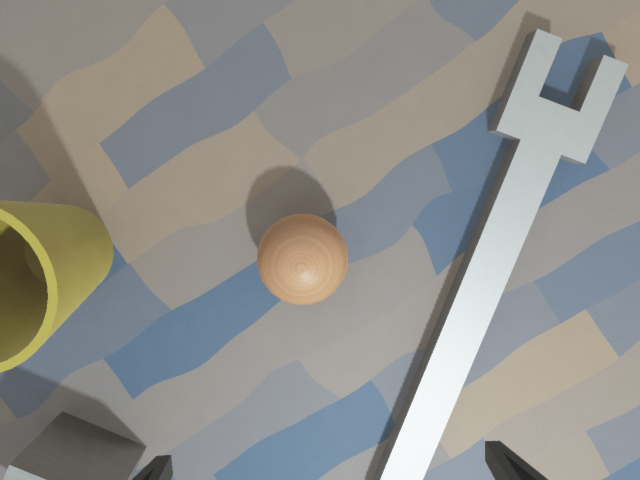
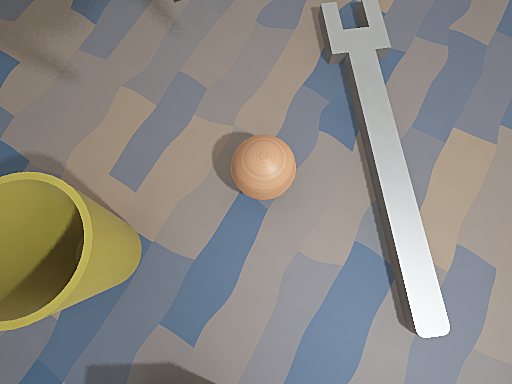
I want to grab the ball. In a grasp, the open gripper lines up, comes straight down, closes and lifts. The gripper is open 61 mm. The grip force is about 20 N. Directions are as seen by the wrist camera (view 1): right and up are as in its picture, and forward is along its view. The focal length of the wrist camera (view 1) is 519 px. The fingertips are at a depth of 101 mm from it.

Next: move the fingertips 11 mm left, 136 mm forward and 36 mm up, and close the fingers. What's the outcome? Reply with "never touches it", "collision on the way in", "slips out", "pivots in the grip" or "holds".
holds

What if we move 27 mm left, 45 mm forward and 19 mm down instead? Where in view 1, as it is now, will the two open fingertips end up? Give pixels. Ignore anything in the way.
[121, 463] and [338, 453]
